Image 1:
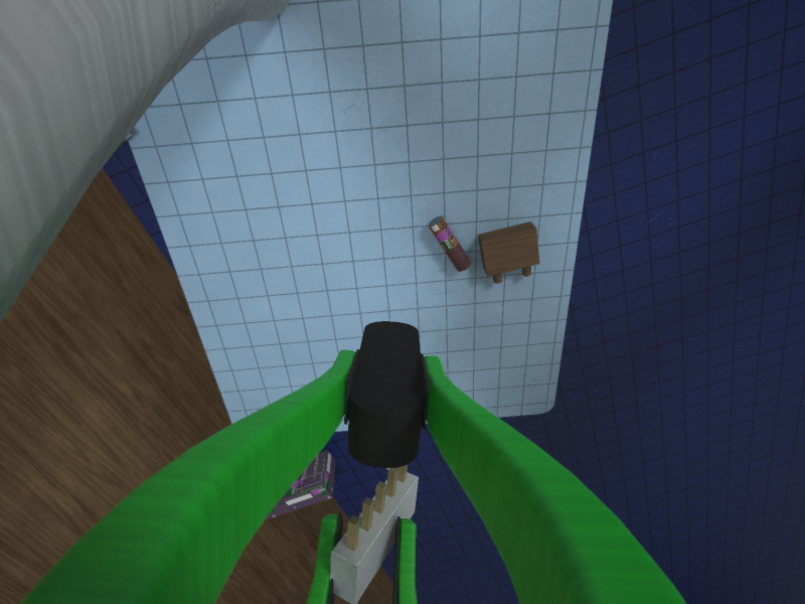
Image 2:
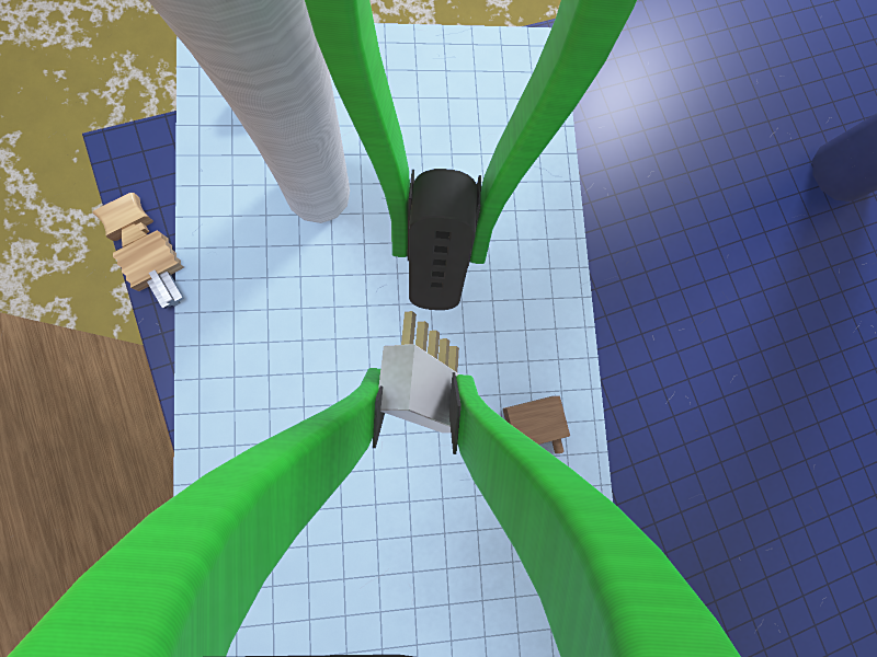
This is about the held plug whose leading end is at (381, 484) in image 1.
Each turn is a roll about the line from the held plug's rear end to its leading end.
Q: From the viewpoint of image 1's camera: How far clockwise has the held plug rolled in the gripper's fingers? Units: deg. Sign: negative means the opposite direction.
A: 26
